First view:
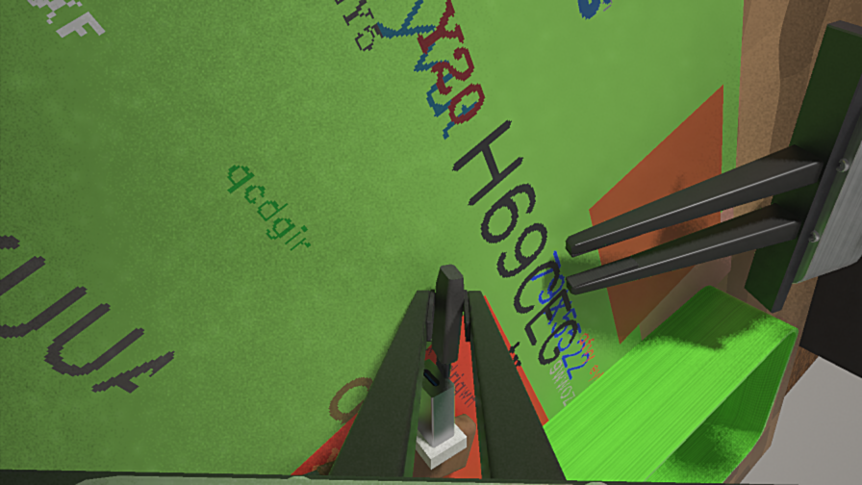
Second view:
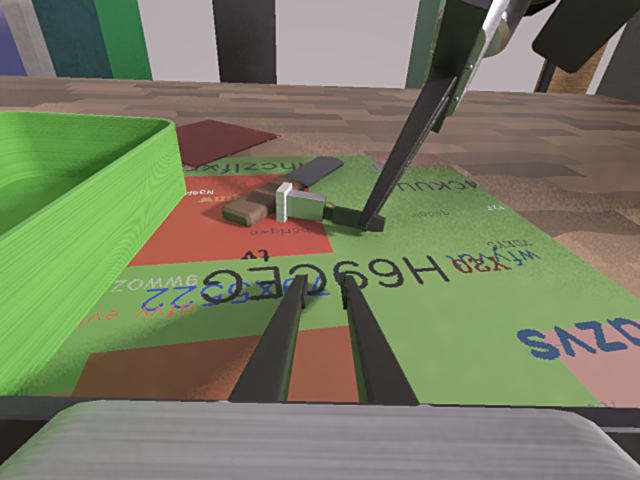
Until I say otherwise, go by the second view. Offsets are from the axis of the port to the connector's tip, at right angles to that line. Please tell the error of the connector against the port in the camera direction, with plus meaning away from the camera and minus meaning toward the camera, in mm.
-4 mm
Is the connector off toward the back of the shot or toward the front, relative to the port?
Toward the front
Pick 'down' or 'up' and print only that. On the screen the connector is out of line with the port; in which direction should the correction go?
up
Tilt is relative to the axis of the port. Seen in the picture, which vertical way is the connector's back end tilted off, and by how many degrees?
Down, 2°
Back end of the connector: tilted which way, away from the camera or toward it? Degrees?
Toward the camera, 5°
